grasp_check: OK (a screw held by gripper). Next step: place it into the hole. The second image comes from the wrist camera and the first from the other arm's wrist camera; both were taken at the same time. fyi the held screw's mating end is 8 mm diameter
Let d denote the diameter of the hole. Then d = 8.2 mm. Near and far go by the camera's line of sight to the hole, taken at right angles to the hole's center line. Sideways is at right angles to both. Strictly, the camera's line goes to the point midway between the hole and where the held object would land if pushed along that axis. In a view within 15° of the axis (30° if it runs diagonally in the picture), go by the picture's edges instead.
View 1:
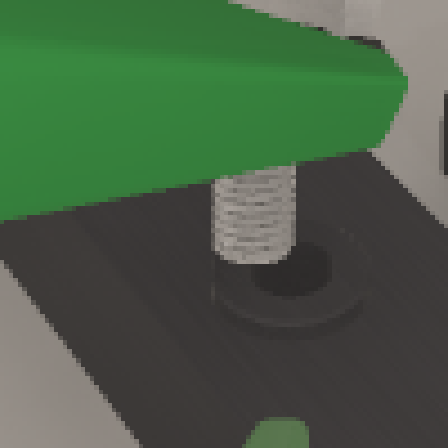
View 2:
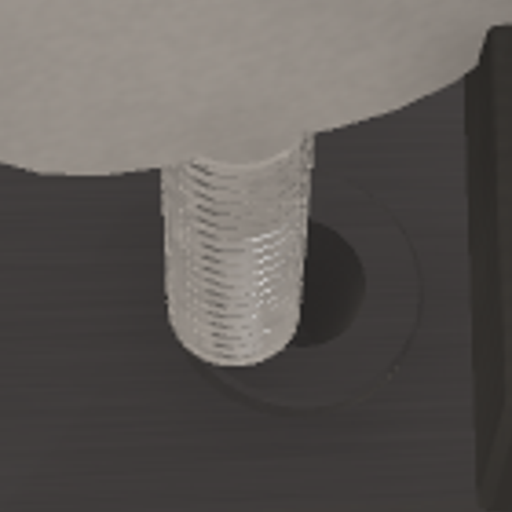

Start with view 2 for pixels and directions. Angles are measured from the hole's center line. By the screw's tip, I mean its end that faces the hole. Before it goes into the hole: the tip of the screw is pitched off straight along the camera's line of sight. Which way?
Toward the lens
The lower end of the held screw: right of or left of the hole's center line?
Left
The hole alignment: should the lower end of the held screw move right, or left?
Right
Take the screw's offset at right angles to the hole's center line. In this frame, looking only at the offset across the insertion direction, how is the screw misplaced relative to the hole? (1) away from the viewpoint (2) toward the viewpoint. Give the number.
2
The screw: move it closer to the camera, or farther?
Farther
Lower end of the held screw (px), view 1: [252, 245]
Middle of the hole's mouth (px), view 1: [290, 268]
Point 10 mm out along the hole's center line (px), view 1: [289, 186]
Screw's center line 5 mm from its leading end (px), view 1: [253, 200]
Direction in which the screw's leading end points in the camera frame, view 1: [-0.05, 0.87, 0.50]
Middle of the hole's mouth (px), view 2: [298, 281]
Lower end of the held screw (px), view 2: [233, 308]
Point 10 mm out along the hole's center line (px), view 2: [327, 217]
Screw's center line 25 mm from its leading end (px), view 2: [238, 76]
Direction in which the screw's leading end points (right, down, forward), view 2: [-0.01, 0.46, 0.89]
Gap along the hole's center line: 1 mm
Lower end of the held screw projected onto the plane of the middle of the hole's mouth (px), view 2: [232, 312]
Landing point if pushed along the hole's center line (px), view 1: [252, 250]
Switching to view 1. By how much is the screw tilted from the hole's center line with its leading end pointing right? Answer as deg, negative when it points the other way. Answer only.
-3
